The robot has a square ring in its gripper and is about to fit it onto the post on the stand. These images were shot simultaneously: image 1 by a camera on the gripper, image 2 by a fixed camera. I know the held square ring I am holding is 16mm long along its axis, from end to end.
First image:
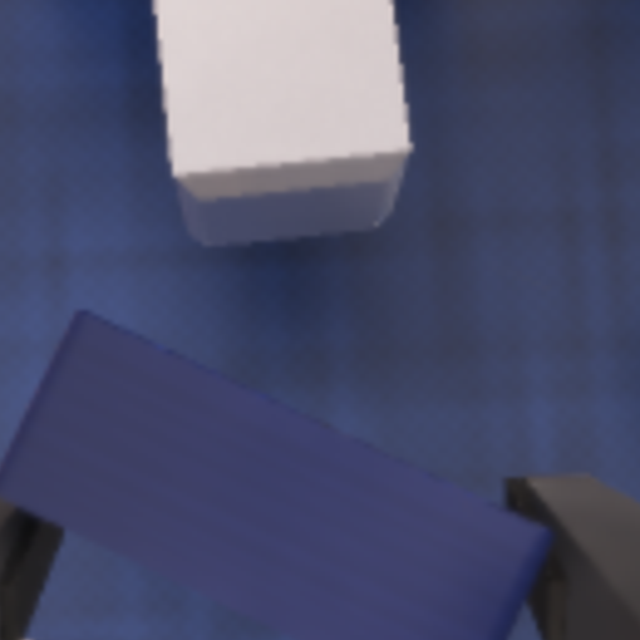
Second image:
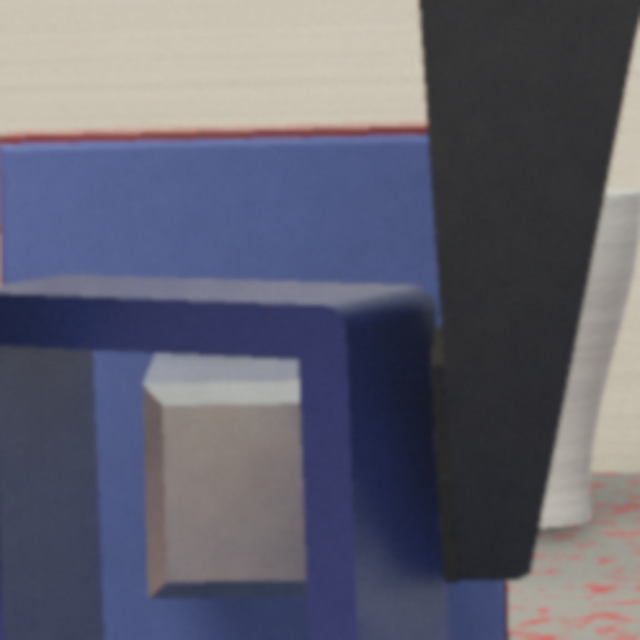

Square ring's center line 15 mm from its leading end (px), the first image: (242, 577)
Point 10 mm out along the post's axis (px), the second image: (252, 504)
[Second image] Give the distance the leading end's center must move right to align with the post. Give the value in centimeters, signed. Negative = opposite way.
0.08
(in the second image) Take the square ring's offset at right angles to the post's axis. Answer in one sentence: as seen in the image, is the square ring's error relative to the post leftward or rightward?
Its error is leftward.
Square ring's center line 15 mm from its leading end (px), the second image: (155, 533)
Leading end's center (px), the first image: (310, 434)
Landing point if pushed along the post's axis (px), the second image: (245, 479)
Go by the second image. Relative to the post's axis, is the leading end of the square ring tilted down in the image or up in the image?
Up
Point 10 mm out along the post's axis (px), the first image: (304, 314)
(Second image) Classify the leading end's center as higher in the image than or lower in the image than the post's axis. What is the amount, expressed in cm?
Higher, 0.13 cm
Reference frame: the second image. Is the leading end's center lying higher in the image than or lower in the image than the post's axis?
Higher
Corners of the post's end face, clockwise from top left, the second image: (162, 405), (339, 402), (343, 579), (166, 581)
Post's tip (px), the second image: (252, 492)
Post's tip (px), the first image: (293, 215)
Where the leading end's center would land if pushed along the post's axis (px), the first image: (285, 212)
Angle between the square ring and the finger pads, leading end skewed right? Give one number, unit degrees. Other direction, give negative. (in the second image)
25
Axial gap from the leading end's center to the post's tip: 2.18 cm
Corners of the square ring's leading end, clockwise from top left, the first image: (73, 304), (561, 534), (481, 527), (135, 363)
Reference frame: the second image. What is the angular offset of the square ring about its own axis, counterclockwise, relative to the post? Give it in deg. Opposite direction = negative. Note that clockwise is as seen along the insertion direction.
0
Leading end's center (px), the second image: (243, 507)
